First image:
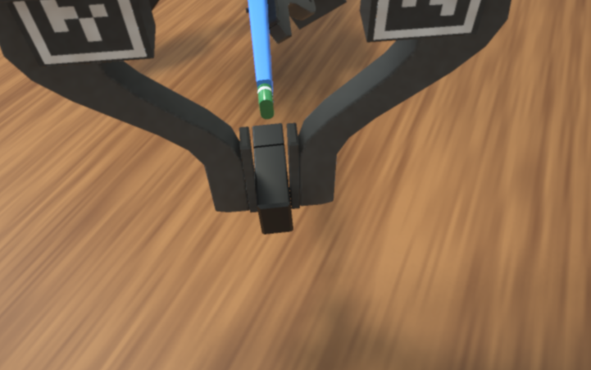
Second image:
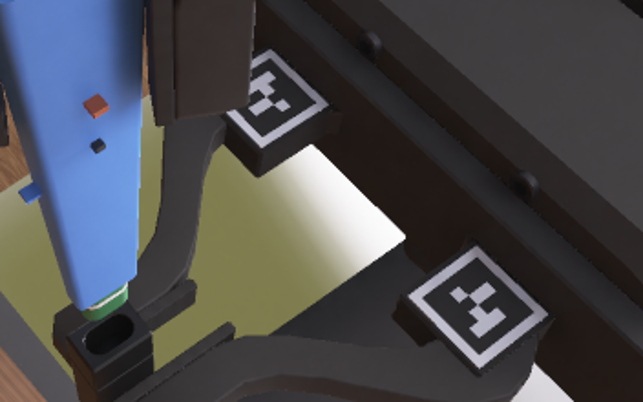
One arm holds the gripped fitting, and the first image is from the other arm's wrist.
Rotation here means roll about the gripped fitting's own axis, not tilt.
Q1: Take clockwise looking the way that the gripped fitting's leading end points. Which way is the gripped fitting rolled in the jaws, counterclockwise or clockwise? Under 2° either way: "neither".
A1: Counterclockwise
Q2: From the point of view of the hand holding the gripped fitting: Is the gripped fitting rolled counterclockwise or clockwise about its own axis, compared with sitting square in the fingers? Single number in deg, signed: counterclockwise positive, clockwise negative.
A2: 27.9
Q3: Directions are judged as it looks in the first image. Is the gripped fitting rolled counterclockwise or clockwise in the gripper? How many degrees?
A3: Clockwise, 27.9°
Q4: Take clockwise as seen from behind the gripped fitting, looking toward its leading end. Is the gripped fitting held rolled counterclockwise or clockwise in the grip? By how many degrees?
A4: Counterclockwise, 27.9°
